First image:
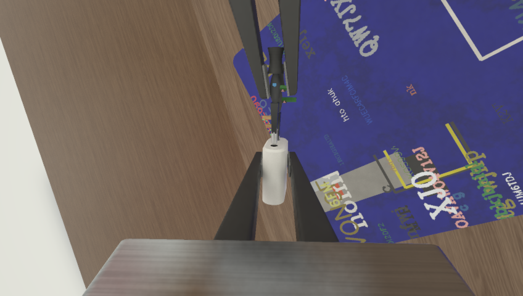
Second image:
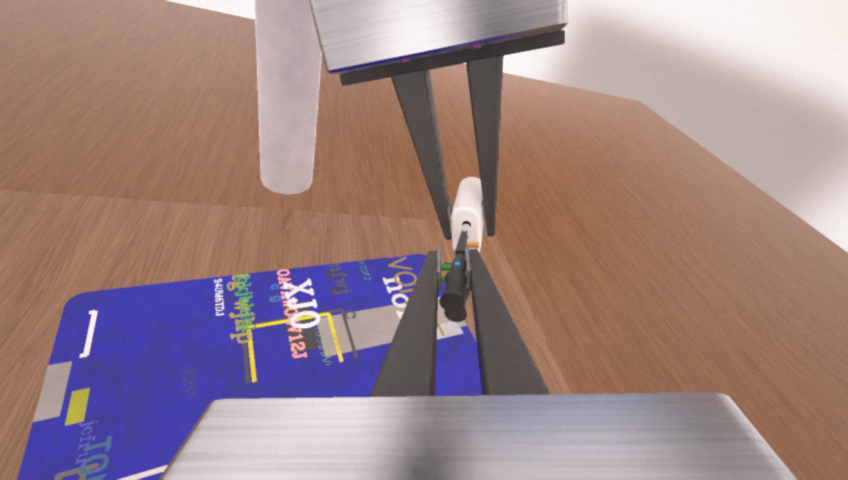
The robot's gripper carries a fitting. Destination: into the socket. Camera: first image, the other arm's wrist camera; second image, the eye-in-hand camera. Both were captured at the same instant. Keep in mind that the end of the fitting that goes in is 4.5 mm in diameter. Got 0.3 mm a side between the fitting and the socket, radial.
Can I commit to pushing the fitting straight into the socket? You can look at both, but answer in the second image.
Yes. It's lined up and straight, so slide it straight in.
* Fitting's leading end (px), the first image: [274, 143]
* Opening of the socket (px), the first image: [274, 145]
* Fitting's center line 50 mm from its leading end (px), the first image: [275, 68]
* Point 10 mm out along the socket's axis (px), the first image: [274, 131]
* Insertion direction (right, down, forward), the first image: [-0.01, 0.96, 0.30]
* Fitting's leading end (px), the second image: [466, 226]
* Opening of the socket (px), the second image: [466, 224]
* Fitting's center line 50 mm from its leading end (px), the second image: [455, 284]
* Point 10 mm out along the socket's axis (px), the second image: [464, 234]
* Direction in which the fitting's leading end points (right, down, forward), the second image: [0.18, -0.53, 0.83]
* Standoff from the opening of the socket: 1 mm
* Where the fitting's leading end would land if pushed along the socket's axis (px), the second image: [466, 225]
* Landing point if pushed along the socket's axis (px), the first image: [274, 145]
